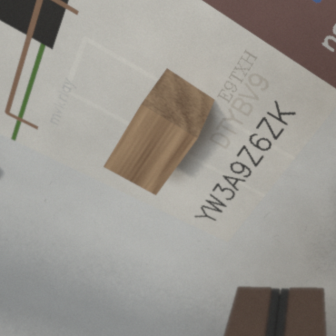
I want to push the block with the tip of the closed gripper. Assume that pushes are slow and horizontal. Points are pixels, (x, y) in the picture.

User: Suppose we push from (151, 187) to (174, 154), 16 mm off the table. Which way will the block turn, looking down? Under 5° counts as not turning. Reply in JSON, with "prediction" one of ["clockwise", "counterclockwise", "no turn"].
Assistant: {"prediction": "counterclockwise"}
